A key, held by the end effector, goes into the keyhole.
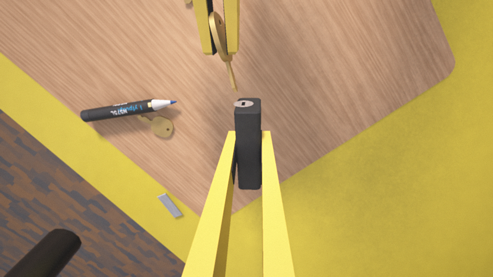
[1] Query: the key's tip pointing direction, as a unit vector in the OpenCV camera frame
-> [0.25, 0.93, 0.27]
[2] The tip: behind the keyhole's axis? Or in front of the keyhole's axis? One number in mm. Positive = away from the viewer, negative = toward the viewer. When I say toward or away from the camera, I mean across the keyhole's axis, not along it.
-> 3.2
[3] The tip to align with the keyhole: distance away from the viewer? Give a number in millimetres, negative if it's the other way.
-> -3.2
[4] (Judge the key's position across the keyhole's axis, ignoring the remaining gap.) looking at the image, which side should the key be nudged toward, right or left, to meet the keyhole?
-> right
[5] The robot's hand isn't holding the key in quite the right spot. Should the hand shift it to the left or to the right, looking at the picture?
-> It should shift it to the right.
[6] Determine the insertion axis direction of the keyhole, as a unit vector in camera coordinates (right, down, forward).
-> [0.03, 0.89, 0.46]
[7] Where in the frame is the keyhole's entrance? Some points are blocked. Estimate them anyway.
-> [243, 103]
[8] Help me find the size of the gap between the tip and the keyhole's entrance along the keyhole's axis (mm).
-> 6.9
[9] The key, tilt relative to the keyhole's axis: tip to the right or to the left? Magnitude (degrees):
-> 12° right
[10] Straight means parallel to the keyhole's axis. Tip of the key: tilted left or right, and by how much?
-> Right by 12°
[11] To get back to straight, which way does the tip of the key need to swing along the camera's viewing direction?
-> Away from the camera
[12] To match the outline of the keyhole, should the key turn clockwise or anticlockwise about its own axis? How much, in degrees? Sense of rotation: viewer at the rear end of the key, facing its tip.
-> Unclear from this view: somewhere between 6° clockwise and 37° anticlockwise. I'd look again from closer, or from another side.
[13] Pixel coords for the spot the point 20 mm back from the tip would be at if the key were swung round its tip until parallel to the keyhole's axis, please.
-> [234, 59]
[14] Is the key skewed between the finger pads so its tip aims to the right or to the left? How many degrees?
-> 14° right
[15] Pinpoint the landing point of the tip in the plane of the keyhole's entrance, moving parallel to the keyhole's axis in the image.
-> [236, 102]
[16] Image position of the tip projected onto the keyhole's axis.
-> [243, 93]
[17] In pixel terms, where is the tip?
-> [236, 92]
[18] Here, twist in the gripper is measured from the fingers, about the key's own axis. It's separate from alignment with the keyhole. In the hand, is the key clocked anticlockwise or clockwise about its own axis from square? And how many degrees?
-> Unclear from this view: somewhere between 27° clockwise and 17° anticlockwise. A closer look or another angle would help.
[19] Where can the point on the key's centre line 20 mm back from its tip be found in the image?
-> [227, 60]
